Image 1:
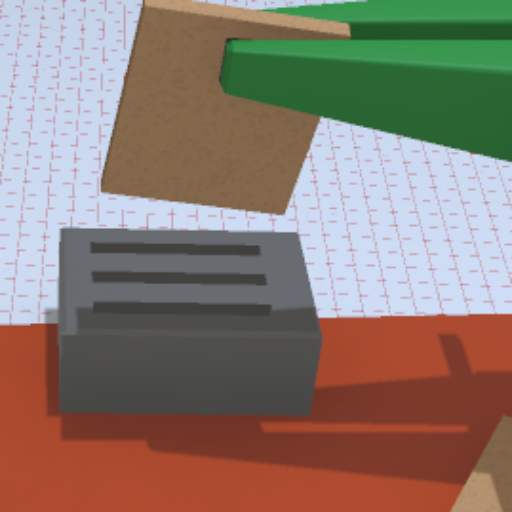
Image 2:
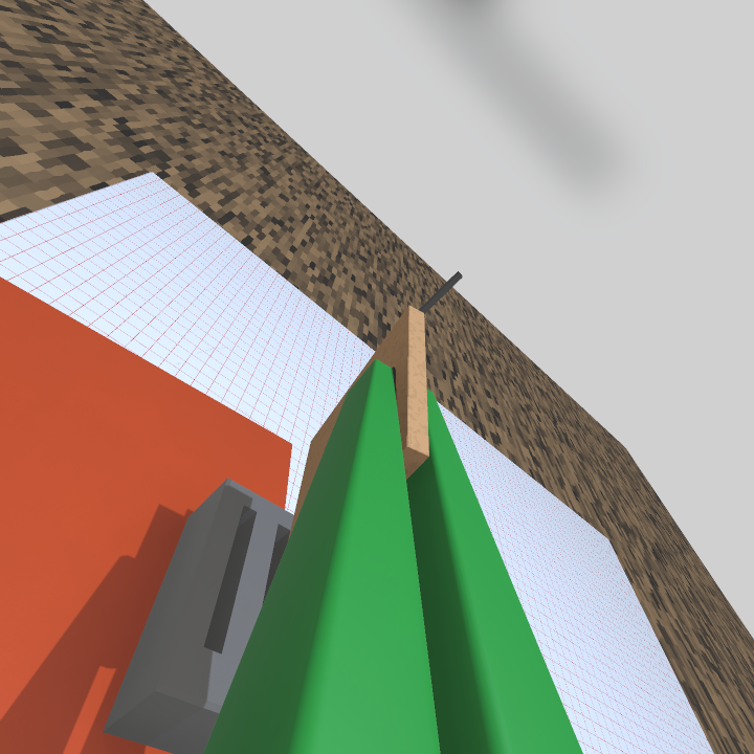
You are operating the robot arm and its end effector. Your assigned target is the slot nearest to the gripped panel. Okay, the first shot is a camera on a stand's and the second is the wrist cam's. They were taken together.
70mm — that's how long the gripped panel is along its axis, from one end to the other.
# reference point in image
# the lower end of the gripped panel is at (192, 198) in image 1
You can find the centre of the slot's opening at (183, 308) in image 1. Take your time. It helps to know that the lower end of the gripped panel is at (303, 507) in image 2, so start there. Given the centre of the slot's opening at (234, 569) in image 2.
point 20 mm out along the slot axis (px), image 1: (187, 258)
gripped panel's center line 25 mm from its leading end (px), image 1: (211, 137)
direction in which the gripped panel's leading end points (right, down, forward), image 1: [-0.19, 0.59, 0.78]
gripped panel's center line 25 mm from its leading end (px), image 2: (337, 465)
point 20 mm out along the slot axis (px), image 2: (265, 542)
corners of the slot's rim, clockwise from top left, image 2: (243, 504), (257, 512), (221, 654), (203, 646)
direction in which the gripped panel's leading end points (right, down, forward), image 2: [-0.50, 0.66, 0.56]
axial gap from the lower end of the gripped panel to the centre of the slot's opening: 42.6 mm
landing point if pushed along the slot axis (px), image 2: (233, 568)
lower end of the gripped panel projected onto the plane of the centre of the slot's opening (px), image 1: (182, 309)
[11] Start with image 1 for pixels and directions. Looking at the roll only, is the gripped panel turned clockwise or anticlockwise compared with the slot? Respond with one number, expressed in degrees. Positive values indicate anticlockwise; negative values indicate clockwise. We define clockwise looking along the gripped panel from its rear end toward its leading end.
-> 0
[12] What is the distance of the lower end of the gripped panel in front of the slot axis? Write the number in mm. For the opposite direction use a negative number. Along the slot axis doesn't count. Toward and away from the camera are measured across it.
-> 0.4
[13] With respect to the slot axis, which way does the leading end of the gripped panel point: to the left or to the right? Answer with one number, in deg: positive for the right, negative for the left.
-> -9
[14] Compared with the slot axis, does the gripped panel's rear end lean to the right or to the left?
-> right
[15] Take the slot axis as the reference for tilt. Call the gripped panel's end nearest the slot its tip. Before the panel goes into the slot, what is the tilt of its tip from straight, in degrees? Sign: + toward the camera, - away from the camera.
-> -11°
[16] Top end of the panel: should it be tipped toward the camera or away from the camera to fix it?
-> away
